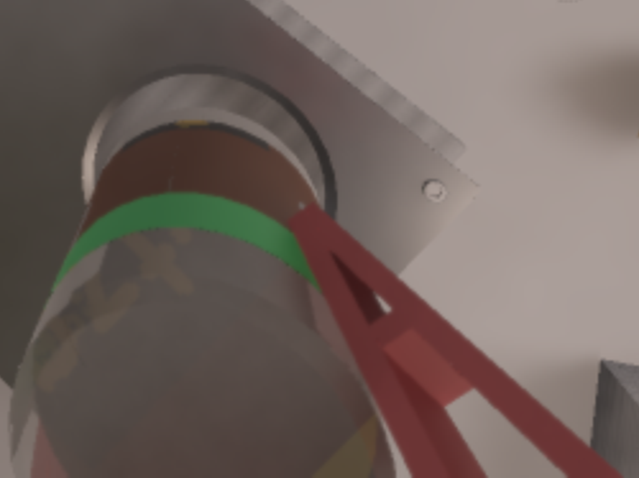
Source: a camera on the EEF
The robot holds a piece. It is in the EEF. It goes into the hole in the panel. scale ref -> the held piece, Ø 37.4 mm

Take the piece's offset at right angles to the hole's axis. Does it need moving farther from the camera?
Yes.
